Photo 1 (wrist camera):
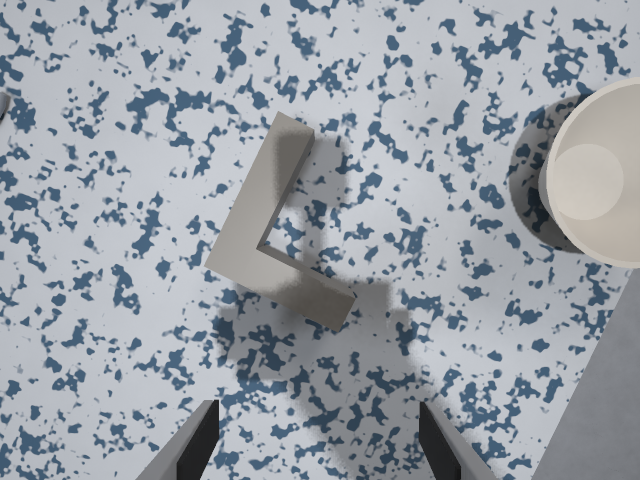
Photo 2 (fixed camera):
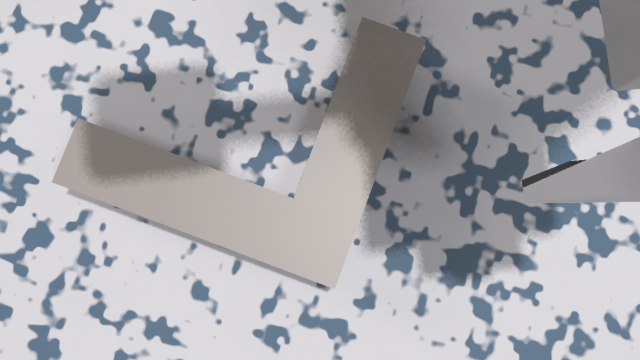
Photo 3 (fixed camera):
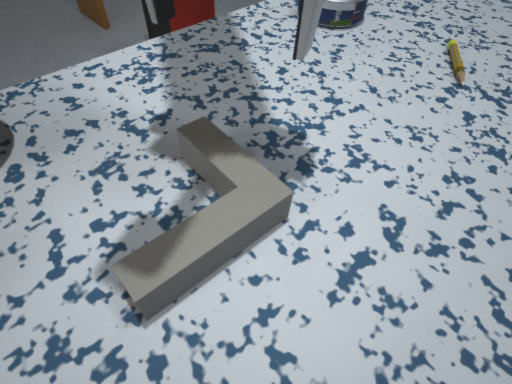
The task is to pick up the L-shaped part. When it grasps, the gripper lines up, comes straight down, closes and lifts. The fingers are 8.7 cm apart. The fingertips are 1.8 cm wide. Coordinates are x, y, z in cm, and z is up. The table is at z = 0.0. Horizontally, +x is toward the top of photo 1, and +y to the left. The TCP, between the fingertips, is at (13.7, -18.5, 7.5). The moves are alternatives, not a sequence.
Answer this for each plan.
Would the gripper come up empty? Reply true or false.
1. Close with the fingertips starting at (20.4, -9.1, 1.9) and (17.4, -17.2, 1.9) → true
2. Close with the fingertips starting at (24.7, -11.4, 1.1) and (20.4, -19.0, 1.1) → false
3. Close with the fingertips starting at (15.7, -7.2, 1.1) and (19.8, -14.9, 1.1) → true
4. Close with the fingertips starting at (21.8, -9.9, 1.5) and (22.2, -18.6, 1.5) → false
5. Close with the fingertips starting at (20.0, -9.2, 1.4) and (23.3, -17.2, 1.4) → false
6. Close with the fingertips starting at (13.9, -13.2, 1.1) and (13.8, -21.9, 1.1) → true
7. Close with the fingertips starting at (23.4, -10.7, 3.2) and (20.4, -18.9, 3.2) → true
